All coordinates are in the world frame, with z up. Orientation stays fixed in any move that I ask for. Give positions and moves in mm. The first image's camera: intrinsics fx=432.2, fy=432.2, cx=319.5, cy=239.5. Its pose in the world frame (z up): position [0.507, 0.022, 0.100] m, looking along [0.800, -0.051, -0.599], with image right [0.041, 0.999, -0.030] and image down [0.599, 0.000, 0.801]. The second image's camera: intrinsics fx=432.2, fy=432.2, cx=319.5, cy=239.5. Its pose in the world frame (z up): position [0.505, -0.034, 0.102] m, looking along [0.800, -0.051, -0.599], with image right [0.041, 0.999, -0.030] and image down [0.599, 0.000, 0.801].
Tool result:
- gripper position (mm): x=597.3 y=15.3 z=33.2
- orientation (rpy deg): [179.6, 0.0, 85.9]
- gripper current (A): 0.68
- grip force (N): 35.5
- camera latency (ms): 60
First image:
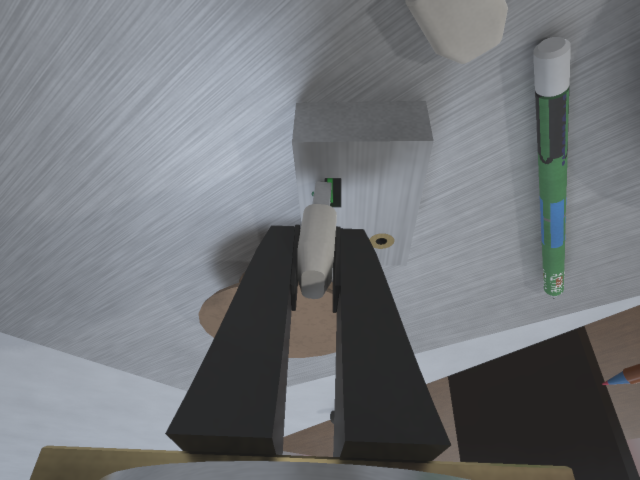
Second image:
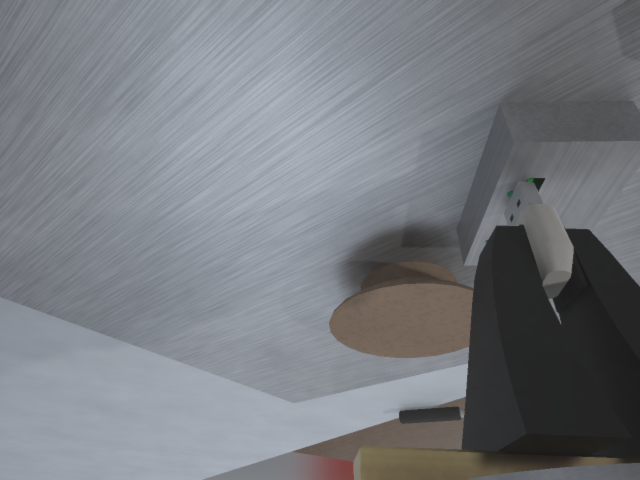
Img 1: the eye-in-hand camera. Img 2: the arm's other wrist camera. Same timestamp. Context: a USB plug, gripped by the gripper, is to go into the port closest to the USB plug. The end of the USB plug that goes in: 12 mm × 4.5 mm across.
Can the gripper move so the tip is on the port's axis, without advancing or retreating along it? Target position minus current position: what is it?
x=-0.9 y=3.0 z=0.0
